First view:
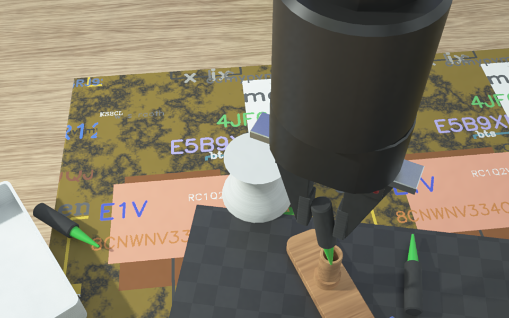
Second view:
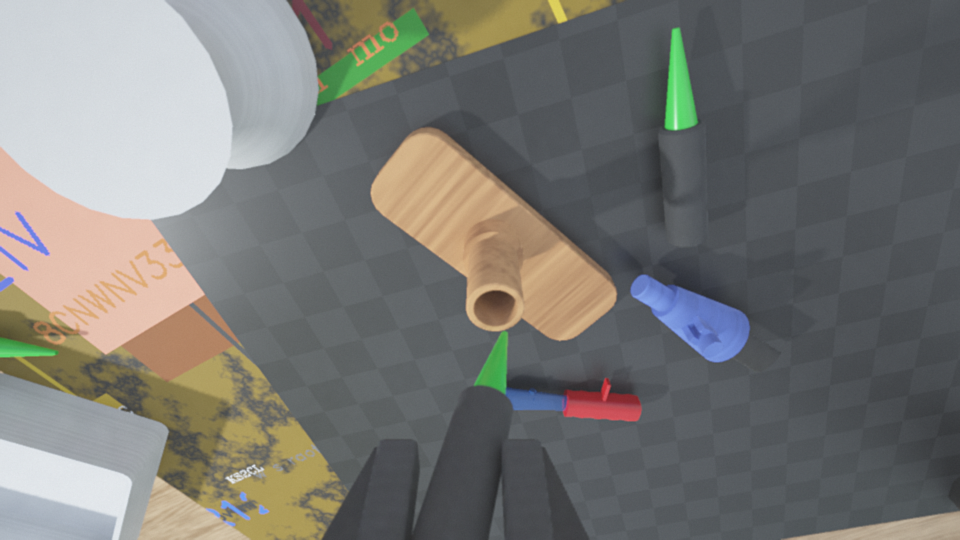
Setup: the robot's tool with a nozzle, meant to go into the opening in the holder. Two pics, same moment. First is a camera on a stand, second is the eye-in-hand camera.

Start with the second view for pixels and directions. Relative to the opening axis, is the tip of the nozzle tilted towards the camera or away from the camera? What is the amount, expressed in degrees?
Away, 1°

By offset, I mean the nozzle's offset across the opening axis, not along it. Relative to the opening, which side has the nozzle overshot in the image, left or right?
Right

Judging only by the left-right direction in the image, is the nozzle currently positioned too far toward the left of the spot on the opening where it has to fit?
No

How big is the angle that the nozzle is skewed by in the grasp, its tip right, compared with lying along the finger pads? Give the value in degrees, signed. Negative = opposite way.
12

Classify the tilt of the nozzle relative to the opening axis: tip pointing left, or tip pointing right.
Right

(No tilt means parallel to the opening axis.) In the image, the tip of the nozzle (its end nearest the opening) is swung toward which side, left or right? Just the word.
right

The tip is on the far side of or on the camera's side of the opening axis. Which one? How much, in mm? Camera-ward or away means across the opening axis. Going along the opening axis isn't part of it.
Far side, 8.7 mm

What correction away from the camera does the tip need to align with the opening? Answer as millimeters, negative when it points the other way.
-8.7
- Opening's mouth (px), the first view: (331, 253)
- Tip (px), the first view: (331, 264)
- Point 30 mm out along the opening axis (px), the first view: (335, 232)
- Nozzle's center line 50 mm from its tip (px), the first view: (324, 222)
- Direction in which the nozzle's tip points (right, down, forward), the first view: [0.18, 0.69, 0.70]
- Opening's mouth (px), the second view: (495, 308)
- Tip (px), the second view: (504, 333)
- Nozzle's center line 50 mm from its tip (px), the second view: (465, 482)
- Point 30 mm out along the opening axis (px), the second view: (499, 383)
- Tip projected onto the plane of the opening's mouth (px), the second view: (504, 332)
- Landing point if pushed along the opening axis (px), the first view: (331, 264)

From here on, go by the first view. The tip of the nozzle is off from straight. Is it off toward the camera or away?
toward

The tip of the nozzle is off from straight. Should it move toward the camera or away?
away
